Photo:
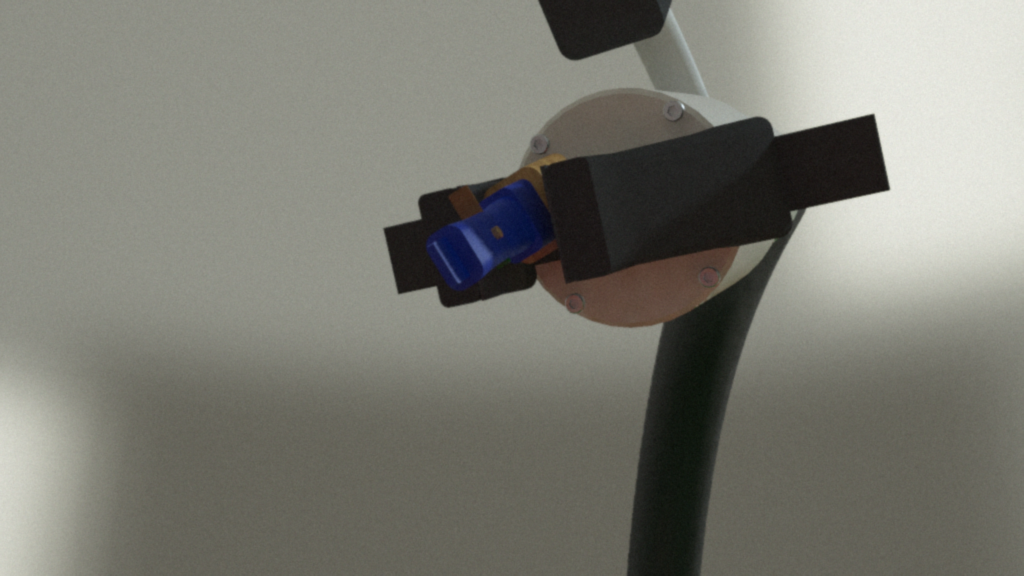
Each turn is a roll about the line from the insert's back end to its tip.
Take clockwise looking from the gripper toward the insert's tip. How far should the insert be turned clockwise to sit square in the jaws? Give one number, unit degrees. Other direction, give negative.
-18
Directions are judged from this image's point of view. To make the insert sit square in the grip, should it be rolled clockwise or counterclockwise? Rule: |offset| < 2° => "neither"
clockwise
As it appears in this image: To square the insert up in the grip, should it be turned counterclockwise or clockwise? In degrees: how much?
clockwise, 18°
